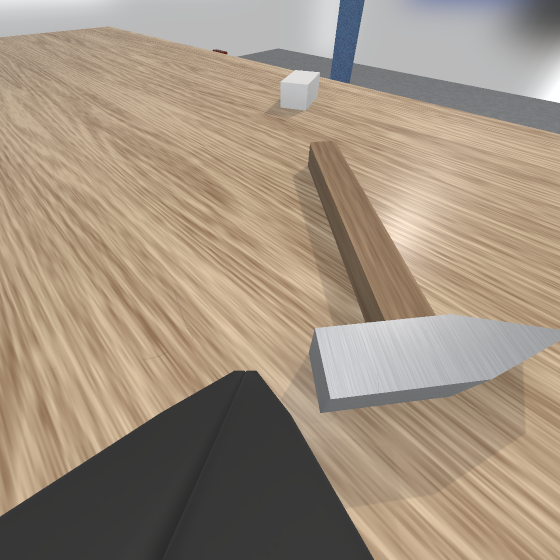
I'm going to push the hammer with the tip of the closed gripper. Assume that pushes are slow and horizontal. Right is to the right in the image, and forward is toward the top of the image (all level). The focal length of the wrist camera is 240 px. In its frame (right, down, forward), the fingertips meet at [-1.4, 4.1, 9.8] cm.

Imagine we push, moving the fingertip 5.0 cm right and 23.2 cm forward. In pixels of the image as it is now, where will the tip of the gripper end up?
[315, 137]

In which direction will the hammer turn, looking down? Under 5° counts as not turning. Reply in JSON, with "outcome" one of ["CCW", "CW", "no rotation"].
{"outcome": "no rotation"}
